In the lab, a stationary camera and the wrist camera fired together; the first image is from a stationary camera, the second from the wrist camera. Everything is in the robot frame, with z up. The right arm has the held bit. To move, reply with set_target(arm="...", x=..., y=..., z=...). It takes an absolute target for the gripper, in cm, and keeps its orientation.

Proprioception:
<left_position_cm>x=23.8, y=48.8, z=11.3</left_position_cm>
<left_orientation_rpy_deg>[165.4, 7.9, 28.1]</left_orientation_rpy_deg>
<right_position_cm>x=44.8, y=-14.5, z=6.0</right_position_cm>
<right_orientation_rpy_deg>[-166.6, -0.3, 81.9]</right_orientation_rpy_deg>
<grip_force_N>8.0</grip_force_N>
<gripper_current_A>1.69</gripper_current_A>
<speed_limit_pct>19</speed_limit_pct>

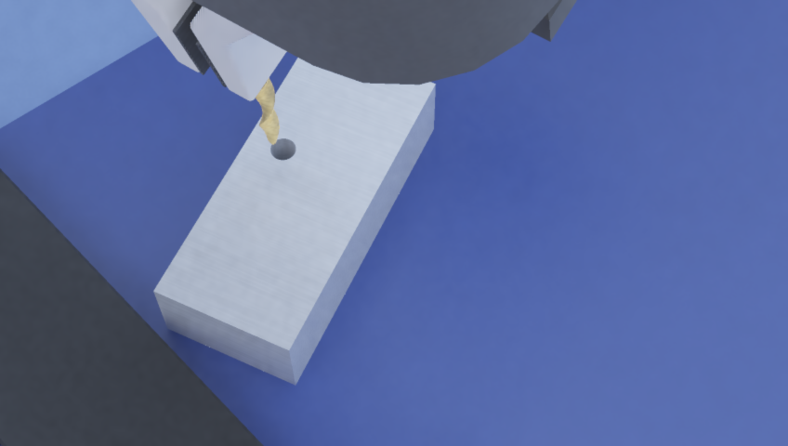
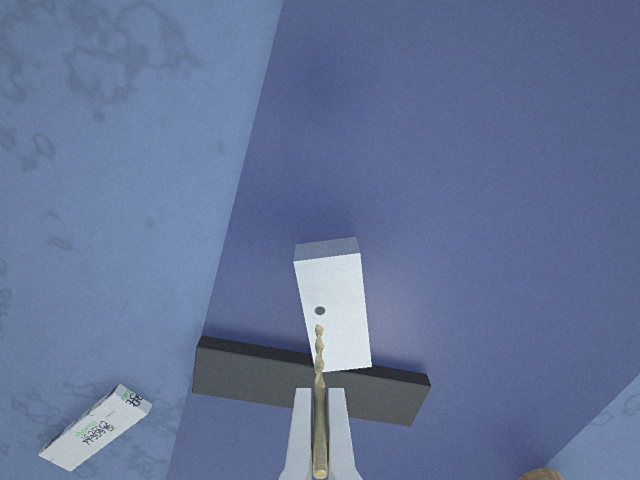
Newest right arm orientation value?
[-166.6, -0.3, 81.9]
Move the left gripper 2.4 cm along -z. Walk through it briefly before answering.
Now at x=23.8, y=48.8, z=11.3
Move by x=0.0, y=0.0, z=-2.4
x: 23.8 + 0.0 = 23.8
y: 48.8 + 0.0 = 48.8
z: 11.3 - 2.4 = 8.9
Answer: set_target(arm="left", x=23.8, y=48.8, z=8.9)
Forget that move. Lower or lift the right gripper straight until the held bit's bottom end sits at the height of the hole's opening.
set_target(arm="right", x=44.8, y=-14.5, z=5.2)
